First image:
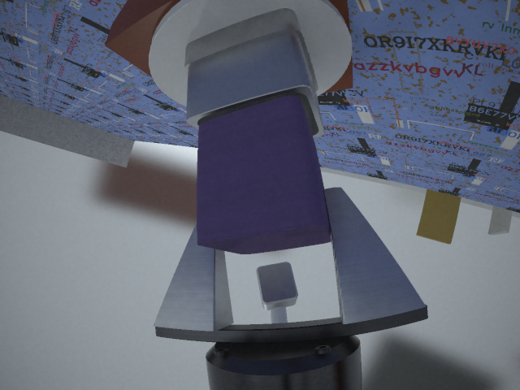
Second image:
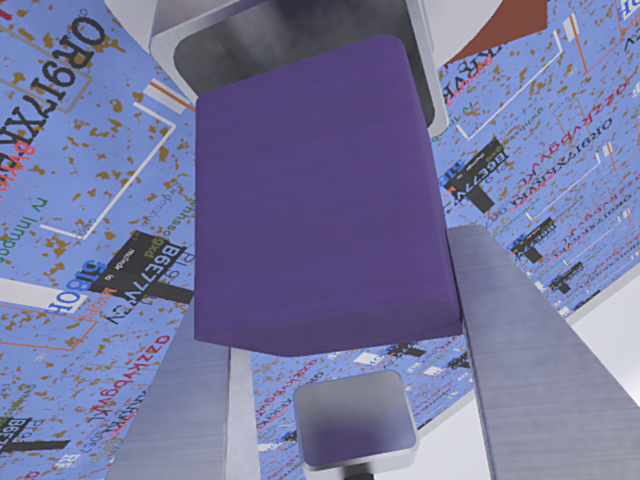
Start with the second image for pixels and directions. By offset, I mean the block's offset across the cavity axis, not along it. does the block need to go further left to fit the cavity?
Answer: yes
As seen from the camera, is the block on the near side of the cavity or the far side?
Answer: far
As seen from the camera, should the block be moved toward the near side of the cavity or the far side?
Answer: near
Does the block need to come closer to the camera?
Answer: Yes.
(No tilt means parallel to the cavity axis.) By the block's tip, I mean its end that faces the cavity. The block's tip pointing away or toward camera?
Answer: toward
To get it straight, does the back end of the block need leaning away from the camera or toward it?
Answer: Toward the camera
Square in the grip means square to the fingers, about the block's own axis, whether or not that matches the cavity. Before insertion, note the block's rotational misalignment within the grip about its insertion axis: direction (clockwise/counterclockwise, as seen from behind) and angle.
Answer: Counterclockwise, 5°
